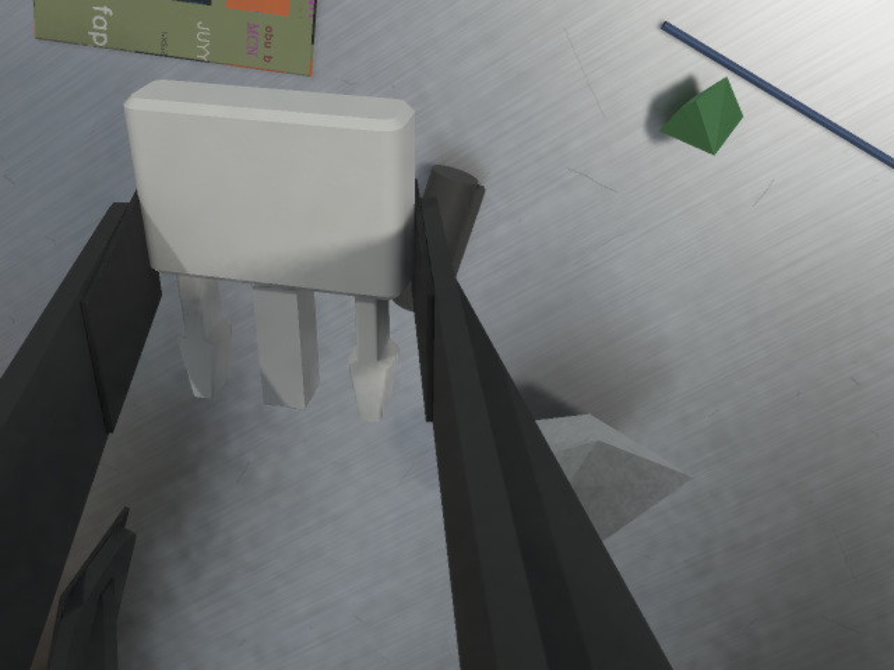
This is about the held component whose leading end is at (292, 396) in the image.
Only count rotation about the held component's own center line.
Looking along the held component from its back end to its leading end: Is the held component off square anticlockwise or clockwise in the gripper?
Clockwise
